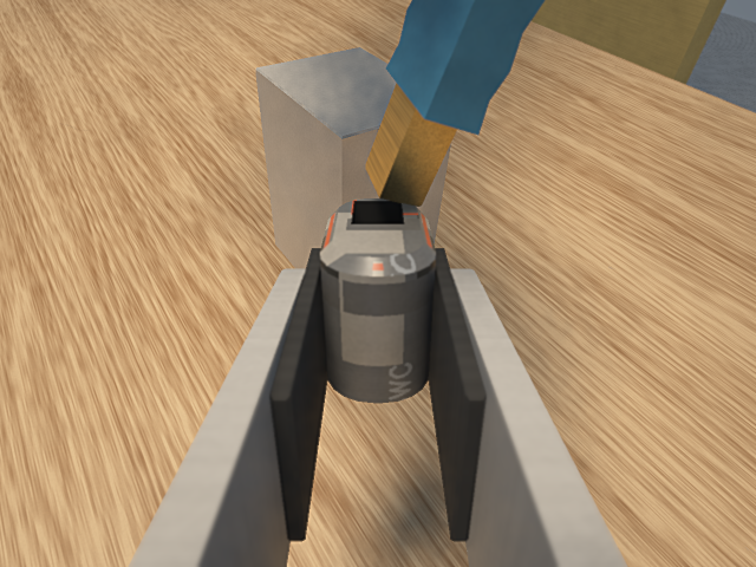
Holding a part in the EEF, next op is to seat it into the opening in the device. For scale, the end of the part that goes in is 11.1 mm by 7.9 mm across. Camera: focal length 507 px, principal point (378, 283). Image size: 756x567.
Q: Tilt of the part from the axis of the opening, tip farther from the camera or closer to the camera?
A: Farther
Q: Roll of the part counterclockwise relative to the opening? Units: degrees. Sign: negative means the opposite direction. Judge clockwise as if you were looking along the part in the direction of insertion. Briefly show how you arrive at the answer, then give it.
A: Across its tip, its midline runs from (372, 182) to (410, 191)
Matched to the opening, that would run from (371, 180) to (411, 194)
So it's rolled about 16° counterclockwise
Answer: 16
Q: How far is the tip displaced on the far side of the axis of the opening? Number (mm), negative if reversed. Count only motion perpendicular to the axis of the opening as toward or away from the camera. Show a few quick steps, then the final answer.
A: Tip at (391, 187), opening at (377, 211)
Gap along the axis ≈ 3.3 mm
Pushed straight in, it lands at (391, 205)
Its miss has a component of 6.9 px farther from the camera
Scale that way ≈ 1.9 px/mm
Offset = 6.9 / 1.9 = 3.6 mm
Answer: 3.6
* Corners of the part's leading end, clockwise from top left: (365, 168), (402, 177), (419, 206), (379, 198)
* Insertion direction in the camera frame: [0.00, 0.89, 0.46]
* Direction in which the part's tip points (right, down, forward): [-0.35, 0.76, 0.54]
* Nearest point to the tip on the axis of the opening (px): (377, 193)
